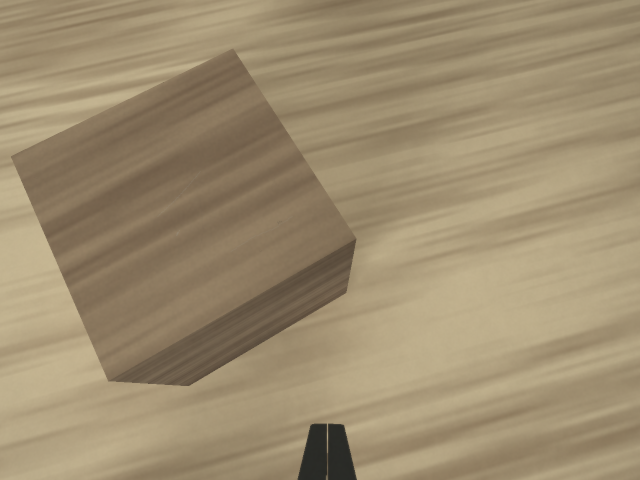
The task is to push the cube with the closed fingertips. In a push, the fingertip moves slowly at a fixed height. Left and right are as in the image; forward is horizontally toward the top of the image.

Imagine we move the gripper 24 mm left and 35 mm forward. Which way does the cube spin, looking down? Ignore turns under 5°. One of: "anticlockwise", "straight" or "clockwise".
straight

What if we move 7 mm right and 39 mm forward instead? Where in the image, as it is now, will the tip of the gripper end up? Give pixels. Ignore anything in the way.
[356, 259]

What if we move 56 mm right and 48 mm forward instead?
[554, 221]

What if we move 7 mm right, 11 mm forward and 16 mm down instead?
[356, 380]

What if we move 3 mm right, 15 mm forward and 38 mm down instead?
[336, 368]
